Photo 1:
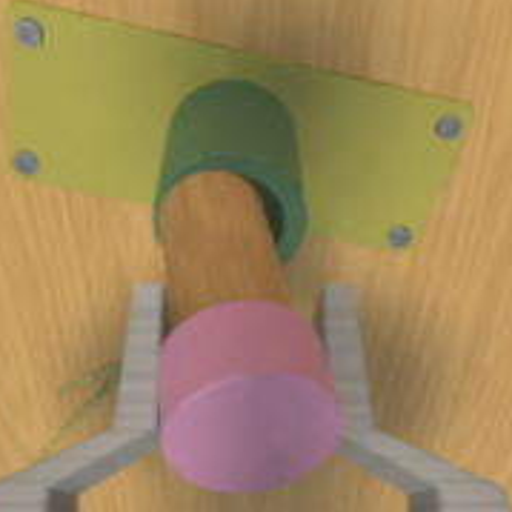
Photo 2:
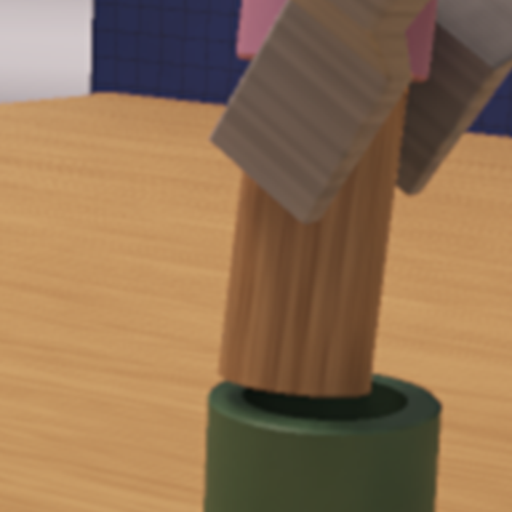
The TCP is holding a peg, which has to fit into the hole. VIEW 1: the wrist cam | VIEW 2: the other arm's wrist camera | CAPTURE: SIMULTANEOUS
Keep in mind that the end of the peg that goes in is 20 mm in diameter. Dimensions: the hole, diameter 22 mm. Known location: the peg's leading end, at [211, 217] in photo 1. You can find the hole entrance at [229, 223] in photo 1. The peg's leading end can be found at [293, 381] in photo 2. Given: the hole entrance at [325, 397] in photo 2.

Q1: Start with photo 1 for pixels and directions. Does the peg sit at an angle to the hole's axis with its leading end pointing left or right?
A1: Left
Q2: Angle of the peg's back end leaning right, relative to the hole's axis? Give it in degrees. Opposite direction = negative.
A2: 8
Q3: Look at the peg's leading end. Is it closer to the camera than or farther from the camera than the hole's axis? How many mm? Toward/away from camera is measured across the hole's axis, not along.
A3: 2.7 mm closer
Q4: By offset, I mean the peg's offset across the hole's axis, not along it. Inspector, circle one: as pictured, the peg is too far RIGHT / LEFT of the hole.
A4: Left
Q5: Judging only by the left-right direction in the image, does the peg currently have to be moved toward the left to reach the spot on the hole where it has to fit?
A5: No
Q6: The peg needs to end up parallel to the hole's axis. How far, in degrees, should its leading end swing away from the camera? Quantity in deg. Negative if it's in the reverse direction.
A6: 0
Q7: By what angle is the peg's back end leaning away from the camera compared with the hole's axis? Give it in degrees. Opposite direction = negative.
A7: 0
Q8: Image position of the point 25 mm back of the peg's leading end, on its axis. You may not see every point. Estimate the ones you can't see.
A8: [227, 297]
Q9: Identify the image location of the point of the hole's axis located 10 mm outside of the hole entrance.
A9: [229, 252]
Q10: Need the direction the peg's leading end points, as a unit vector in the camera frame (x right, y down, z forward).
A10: [-0.14, -0.66, 0.74]
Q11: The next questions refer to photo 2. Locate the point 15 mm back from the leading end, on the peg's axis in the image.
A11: [307, 267]
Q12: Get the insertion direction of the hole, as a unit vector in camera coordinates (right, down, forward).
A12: [-0.06, 0.98, 0.18]
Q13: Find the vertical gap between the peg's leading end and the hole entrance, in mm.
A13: 2.4
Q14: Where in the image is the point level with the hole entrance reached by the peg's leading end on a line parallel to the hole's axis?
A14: [293, 399]
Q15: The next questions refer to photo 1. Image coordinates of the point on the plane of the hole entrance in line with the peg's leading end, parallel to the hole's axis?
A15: [212, 211]
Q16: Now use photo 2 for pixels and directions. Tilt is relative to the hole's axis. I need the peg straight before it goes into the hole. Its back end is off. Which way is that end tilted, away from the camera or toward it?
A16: Away from the camera.
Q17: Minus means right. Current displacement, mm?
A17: 4.2 mm
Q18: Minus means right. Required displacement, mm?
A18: -4.2 mm
